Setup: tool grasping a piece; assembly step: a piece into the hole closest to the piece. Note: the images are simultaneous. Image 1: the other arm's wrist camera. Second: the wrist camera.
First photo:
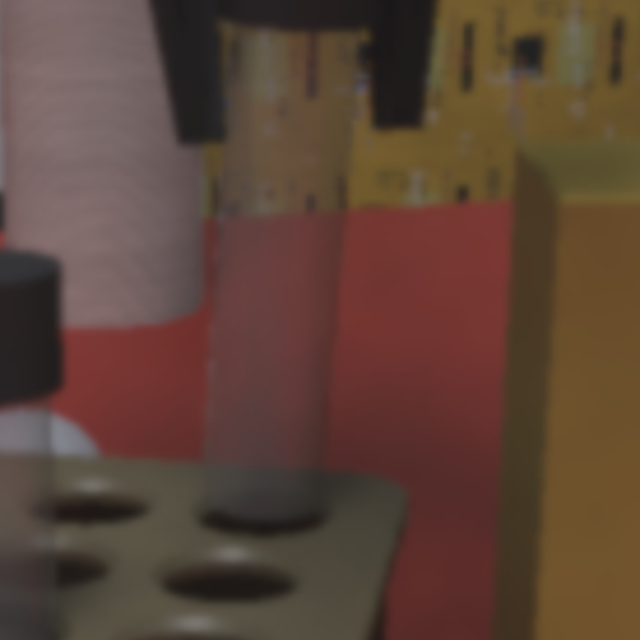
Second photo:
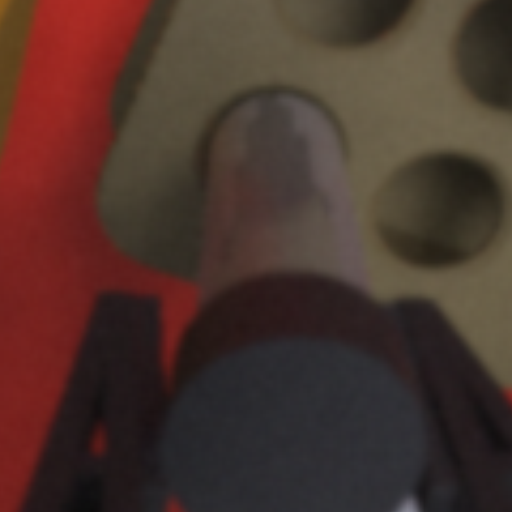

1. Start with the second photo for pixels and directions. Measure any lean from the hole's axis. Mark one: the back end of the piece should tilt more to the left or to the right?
right

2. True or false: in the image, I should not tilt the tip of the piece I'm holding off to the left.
False

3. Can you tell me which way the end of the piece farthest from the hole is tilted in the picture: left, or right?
Left

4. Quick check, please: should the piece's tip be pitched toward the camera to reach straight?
Yes

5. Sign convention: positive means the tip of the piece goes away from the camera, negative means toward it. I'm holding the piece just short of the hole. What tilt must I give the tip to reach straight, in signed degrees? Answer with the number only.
-5

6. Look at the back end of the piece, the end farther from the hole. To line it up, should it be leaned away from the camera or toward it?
Away
